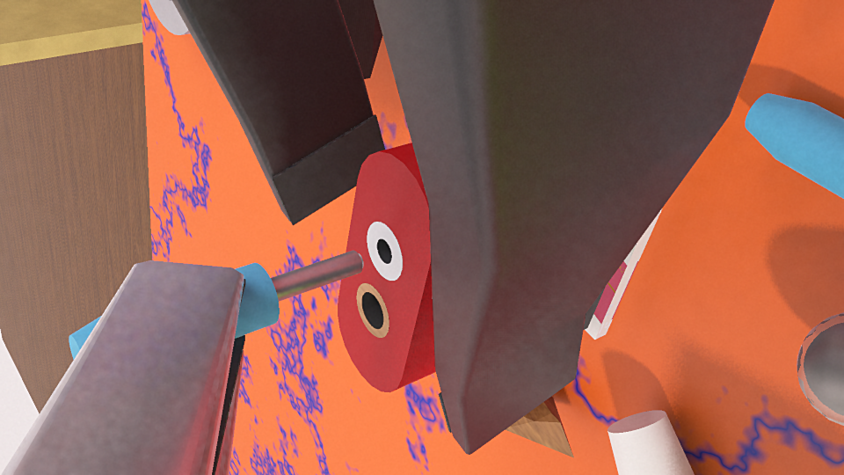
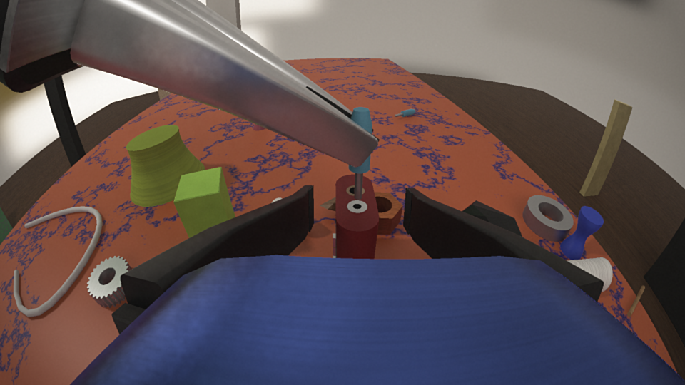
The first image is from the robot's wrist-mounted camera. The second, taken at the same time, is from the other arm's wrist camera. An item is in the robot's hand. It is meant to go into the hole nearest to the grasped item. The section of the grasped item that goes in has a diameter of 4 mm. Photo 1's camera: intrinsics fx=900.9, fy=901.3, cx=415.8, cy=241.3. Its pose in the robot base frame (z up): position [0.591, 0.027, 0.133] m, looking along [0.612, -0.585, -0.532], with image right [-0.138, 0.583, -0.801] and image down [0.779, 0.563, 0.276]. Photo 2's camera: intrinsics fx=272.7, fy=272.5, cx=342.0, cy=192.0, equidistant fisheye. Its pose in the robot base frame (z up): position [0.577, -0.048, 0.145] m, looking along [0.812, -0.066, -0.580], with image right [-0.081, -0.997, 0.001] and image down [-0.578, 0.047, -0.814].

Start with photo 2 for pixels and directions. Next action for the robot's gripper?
It's lined up and straight, so guide it straight in.
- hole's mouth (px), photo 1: (384, 251)
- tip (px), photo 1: (359, 260)
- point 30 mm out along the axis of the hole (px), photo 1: (223, 306)
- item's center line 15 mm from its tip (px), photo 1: (280, 287)
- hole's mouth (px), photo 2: (357, 206)
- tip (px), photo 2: (358, 198)
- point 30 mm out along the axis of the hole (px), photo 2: (359, 155)
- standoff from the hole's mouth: 5.0 mm
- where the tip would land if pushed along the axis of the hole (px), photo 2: (357, 205)
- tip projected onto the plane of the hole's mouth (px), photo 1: (383, 252)
